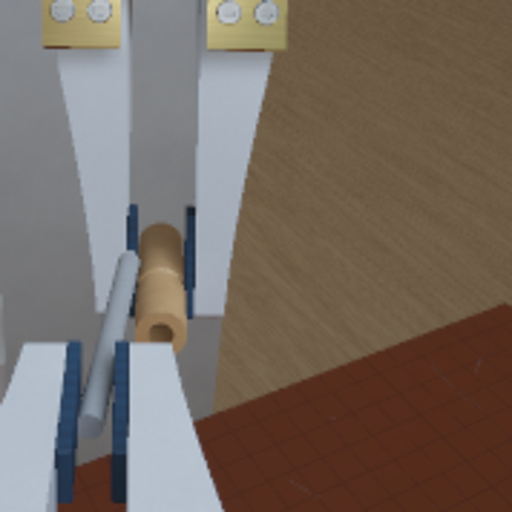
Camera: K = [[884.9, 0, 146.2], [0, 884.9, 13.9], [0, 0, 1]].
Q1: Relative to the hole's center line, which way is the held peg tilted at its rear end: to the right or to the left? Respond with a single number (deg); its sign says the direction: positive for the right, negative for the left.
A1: -5
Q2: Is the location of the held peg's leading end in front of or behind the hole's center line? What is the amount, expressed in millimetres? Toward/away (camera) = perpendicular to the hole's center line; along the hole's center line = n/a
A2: in front, 22.6 mm
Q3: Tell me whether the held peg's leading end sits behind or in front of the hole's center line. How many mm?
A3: in front, 22.6 mm
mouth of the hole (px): [160, 335]
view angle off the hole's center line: 35 degrees
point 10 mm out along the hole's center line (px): [160, 364]
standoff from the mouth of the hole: 6.4 mm
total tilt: 5 degrees
